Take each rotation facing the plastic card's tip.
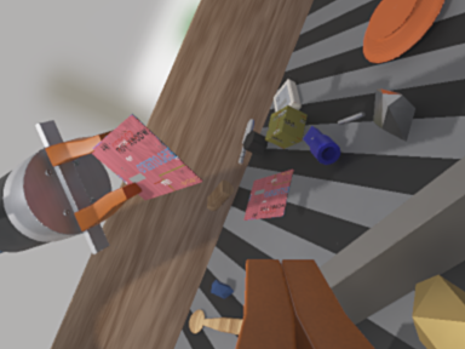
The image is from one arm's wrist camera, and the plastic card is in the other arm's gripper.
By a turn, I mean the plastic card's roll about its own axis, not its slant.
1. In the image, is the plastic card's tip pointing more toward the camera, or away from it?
toward

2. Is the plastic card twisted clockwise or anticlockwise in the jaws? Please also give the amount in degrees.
anticlockwise, 25 deg

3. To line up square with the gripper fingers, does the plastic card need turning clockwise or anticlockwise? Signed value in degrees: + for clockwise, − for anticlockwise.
25
